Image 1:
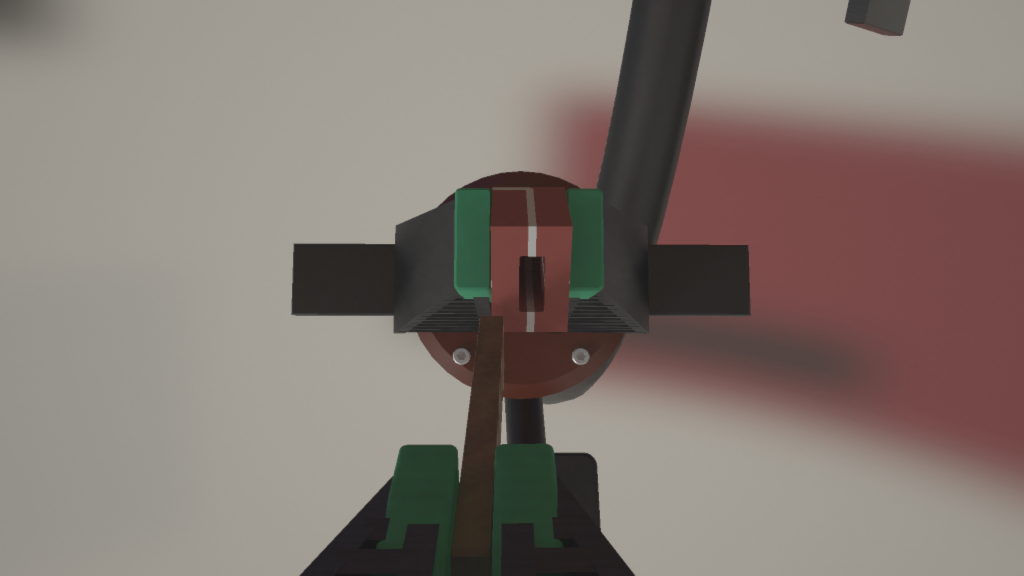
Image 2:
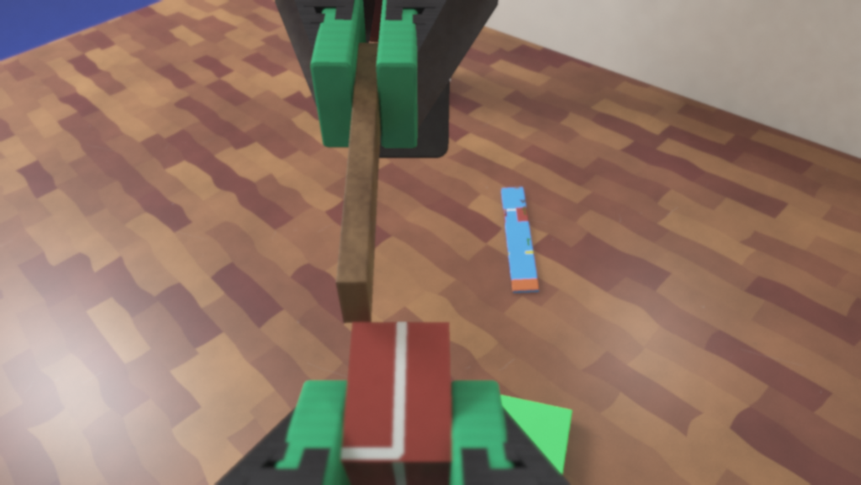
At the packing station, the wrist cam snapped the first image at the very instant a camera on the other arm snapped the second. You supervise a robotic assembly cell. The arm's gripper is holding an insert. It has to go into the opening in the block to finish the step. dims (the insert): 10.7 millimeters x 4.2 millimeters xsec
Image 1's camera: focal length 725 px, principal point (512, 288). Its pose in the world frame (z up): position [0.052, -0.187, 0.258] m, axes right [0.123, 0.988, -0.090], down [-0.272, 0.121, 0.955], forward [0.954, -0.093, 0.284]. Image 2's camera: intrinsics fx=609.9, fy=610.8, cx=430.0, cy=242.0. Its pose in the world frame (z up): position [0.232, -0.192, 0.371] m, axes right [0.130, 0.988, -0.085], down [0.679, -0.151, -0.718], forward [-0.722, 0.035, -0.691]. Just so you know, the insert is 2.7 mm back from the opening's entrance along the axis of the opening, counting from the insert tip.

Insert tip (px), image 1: (492, 342)
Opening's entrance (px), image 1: (531, 284)
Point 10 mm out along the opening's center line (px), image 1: (533, 312)
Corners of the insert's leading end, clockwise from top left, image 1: (479, 315), (503, 315), (504, 368), (481, 368)
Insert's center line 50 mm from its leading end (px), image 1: (475, 544)
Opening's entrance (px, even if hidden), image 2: (405, 351)
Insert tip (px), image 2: (354, 303)
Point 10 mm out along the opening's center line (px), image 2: (406, 295)
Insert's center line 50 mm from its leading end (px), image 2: (369, 88)
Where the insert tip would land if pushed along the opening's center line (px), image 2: (353, 320)
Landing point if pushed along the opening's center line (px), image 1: (492, 334)
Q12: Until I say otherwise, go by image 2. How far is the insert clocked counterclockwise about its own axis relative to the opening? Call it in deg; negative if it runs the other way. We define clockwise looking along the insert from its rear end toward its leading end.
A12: +1
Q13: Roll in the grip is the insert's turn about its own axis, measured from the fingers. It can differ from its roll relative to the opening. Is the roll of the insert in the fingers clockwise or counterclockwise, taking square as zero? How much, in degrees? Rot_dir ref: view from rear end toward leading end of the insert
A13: 0°
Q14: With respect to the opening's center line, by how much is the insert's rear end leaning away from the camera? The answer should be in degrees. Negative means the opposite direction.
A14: +4
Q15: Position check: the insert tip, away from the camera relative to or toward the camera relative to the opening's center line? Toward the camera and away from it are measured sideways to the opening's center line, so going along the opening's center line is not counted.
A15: Toward
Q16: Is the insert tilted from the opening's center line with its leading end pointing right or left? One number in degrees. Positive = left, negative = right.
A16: -1
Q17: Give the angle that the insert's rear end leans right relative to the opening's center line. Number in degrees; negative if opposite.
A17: -1
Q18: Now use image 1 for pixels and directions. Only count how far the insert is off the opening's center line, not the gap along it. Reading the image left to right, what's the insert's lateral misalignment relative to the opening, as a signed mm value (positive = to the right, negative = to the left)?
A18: -7.2 mm
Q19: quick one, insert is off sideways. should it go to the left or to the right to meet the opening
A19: to the right
